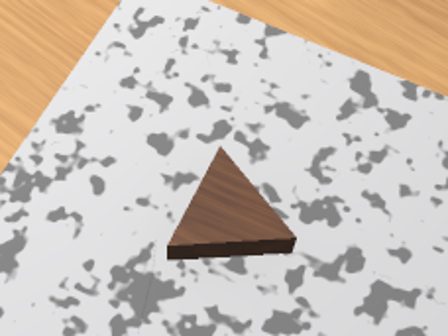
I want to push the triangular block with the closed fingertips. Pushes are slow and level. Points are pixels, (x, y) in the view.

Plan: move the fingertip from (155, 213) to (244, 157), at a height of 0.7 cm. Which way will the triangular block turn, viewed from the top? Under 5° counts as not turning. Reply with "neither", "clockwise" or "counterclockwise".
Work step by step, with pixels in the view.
In the view, it goes mostly right.
The center of mass is at (226, 216).
The push's line passes above the center of mass.
Pushing right, above the center of mass, turns it clockwise.
Answer: clockwise
